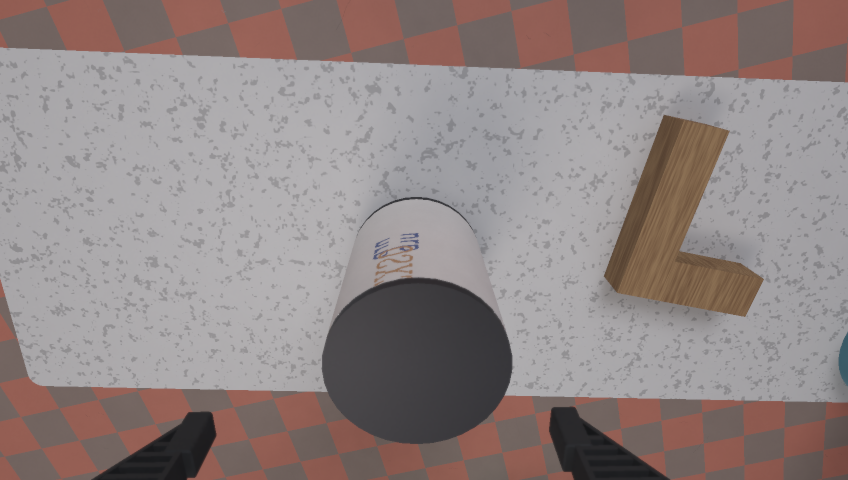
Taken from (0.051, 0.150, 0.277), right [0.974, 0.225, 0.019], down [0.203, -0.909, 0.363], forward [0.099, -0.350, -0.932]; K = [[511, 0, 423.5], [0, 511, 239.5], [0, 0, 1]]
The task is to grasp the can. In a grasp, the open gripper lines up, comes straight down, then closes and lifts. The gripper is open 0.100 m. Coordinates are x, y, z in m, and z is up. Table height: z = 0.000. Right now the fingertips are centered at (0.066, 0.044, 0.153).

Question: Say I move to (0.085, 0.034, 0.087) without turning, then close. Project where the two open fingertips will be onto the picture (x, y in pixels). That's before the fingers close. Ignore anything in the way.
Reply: (315, 342) and (547, 339)

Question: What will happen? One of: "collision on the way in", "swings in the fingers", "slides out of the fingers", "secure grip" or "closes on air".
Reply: secure grip
